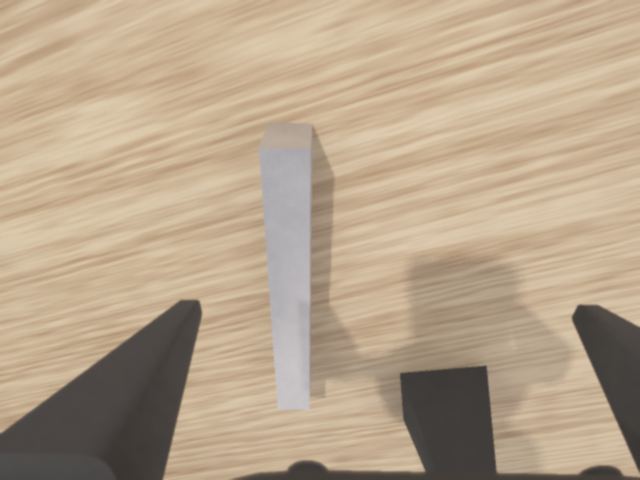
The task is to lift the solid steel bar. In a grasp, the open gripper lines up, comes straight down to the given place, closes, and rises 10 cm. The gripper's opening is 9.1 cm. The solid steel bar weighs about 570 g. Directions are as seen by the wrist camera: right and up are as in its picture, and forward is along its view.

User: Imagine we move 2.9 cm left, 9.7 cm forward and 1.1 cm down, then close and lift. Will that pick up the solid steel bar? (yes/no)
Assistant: yes

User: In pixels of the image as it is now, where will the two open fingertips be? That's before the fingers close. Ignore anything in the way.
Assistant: (198, 297) and (387, 299)

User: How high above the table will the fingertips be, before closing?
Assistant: 1.6 cm

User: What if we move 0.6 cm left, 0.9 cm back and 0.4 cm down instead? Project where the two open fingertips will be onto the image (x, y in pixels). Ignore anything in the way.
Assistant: (164, 329) and (572, 334)

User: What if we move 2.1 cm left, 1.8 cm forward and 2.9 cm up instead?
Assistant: (147, 196) and (464, 199)
